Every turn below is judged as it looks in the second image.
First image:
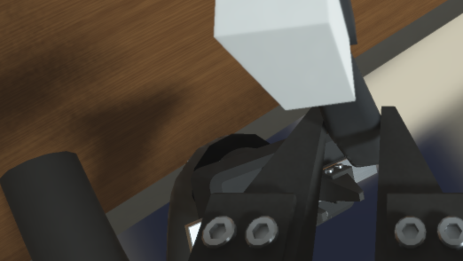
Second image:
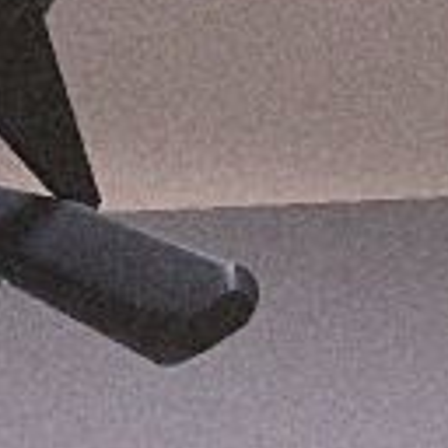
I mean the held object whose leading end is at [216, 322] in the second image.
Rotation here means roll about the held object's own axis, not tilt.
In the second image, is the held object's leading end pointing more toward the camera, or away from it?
Toward

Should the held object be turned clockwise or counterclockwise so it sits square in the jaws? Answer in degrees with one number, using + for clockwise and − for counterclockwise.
-8
